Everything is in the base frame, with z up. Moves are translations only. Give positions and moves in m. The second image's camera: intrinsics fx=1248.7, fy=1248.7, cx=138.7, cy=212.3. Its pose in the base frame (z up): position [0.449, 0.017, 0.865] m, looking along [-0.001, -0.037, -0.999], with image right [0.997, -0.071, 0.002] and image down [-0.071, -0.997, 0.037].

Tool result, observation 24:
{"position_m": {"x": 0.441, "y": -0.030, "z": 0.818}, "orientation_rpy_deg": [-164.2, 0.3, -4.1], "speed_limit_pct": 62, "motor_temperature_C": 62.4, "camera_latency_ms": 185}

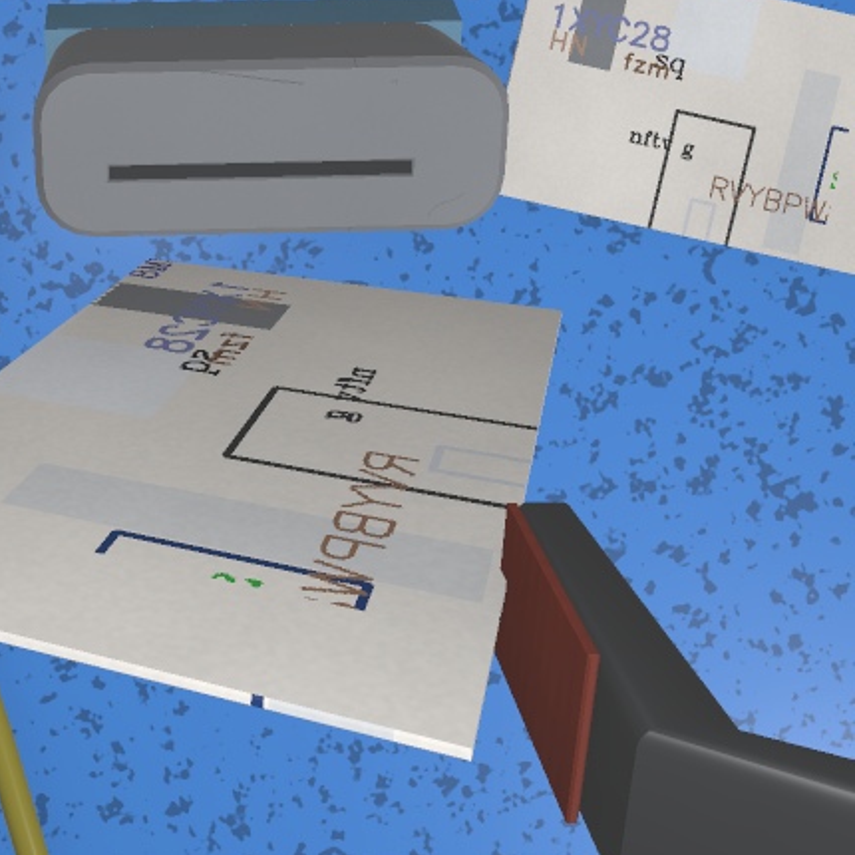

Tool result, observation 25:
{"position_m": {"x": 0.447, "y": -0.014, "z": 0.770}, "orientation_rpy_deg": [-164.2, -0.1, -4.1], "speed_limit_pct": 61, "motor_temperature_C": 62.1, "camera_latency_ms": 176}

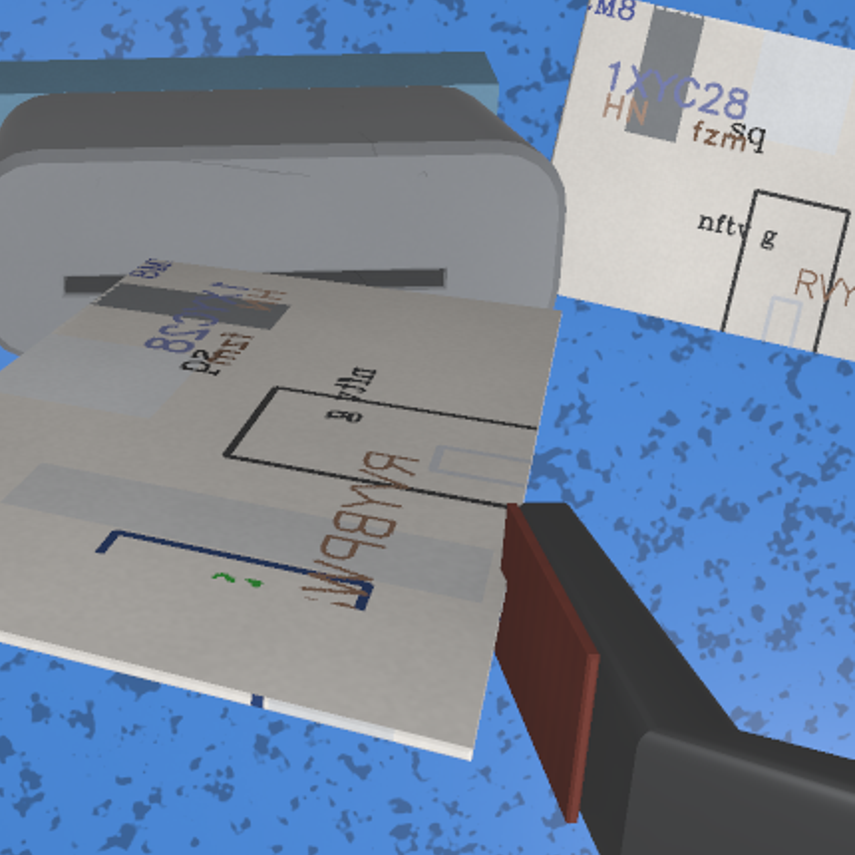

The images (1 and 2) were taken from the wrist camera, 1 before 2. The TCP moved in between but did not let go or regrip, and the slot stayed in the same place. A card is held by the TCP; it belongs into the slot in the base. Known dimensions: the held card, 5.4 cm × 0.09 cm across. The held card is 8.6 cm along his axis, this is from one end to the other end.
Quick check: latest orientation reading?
[-164.2, -0.1, -4.1]
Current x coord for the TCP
0.447
